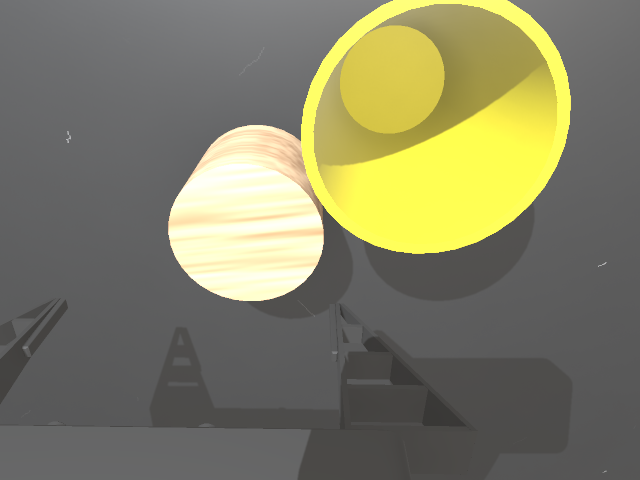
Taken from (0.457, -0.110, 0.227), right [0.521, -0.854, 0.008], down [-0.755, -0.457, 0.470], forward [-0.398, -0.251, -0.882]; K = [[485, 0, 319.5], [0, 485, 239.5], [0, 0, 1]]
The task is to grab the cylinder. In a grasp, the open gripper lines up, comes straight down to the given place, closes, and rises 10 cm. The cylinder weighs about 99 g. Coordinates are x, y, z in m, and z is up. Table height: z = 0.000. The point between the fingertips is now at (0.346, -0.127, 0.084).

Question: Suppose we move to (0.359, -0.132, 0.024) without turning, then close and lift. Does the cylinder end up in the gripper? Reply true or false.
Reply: true

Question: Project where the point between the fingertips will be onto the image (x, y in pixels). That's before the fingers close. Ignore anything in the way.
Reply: (247, 214)

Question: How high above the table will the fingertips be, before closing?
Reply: 0.024 m
